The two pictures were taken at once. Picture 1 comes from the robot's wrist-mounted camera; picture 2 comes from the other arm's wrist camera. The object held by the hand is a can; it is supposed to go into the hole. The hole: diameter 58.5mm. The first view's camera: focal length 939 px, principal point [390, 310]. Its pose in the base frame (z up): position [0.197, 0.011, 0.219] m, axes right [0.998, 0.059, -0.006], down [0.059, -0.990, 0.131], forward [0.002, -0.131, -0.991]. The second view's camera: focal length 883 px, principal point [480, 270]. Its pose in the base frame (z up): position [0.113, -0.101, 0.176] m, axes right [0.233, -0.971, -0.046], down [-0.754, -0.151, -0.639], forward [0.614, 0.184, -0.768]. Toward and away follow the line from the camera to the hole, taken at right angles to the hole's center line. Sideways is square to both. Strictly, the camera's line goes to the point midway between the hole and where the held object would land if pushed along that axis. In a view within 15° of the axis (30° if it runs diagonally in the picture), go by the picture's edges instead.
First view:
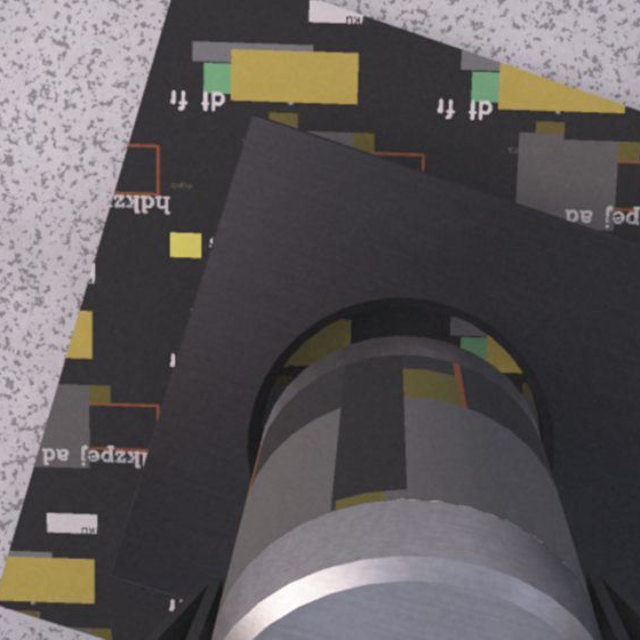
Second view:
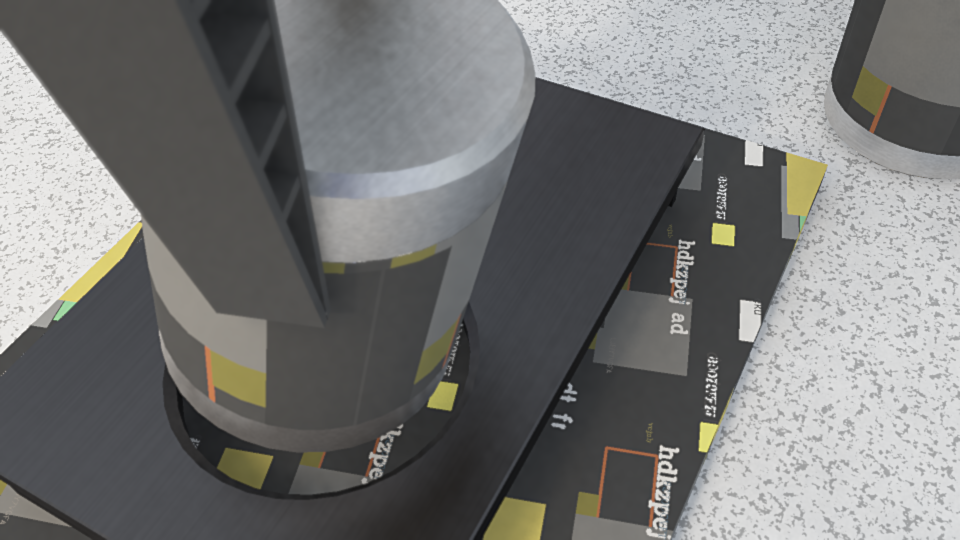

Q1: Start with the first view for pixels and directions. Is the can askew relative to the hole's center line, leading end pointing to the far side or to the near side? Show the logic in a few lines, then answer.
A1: If it were straight, the can would be seen about 17° from end-on
It's seen about 31° from end-on
Its tail end leans 31 - 17 = 14° to the far side, so its leading end points to the near side
Answer: near side

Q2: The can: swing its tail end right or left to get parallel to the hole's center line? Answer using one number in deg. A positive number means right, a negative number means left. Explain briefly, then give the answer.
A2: Leading end at [400, 459]
30 mm back along its center line: [403, 553]
If it were straight, that would be at [401, 513]
The difference has a component of 0.7 px right
At about 6.12 px/mm, that's 0.7 / 6.12 = 0.1 mm
Its tail end leans asin(0.1 / 30) = 0° that way
Answer: 0
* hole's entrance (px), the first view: [400, 450]
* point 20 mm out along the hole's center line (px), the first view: [401, 480]
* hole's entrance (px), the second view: [322, 352]
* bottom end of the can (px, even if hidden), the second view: [311, 326]
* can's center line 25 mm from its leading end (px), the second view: [318, 244]
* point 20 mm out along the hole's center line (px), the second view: [301, 289]
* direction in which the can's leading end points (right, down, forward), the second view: [-0.20, 0.60, 0.78]
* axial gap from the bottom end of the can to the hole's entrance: 8.7 mm
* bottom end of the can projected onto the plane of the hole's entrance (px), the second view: [319, 352]
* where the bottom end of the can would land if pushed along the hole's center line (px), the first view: [400, 447]
